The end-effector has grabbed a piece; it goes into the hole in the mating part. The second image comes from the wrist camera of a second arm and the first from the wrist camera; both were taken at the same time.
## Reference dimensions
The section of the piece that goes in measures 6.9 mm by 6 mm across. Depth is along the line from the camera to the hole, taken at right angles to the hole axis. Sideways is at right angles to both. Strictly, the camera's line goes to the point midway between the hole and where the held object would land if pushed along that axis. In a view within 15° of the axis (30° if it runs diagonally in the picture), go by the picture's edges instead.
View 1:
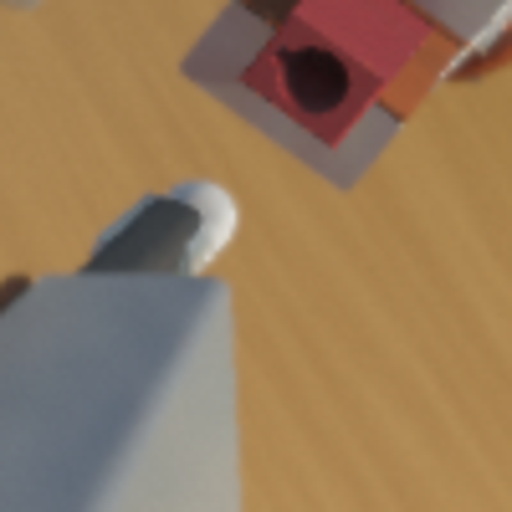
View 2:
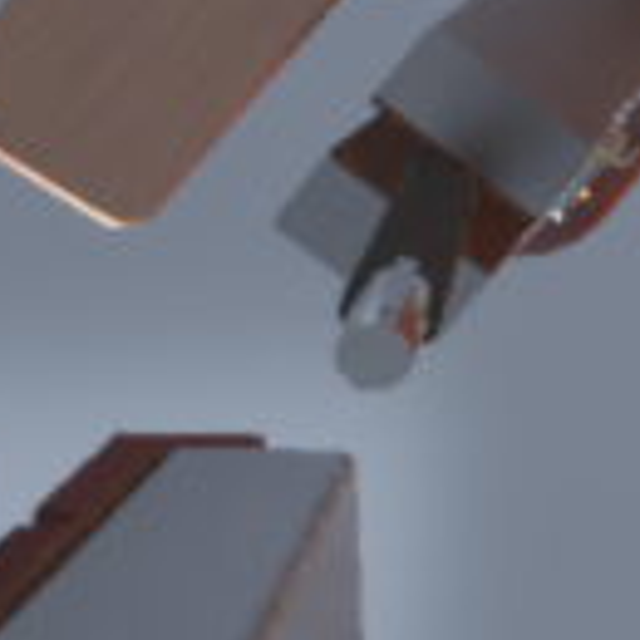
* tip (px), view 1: [196, 217]
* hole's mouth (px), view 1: [313, 80]
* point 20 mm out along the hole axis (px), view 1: [240, 156]
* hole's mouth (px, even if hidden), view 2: [198, 512]
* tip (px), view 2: [372, 358]
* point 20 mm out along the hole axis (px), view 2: [308, 388]
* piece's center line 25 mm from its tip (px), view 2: [412, 258]
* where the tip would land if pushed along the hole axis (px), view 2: [235, 522]
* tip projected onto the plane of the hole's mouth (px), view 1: [304, 102]

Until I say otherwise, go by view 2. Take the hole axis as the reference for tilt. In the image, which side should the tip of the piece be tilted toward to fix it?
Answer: Left

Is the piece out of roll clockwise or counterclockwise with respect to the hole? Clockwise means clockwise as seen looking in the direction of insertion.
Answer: counterclockwise

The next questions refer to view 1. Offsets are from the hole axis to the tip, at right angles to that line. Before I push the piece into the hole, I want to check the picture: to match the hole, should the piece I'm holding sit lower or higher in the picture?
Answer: higher

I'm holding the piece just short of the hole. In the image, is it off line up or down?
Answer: down
